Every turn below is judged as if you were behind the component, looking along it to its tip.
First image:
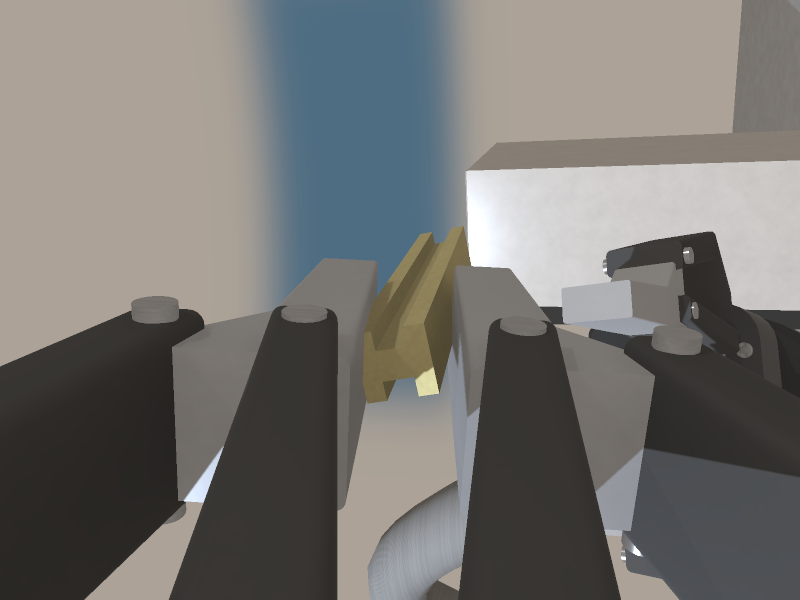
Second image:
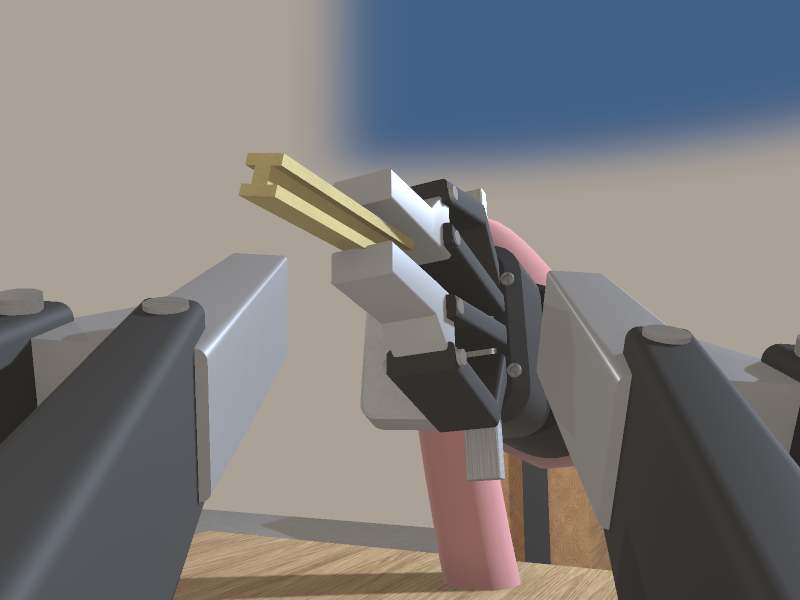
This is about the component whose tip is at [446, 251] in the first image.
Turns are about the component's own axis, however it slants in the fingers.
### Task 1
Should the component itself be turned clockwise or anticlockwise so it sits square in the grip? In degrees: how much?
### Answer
Clockwise, 15°

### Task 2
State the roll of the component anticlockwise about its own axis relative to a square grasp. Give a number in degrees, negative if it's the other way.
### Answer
15
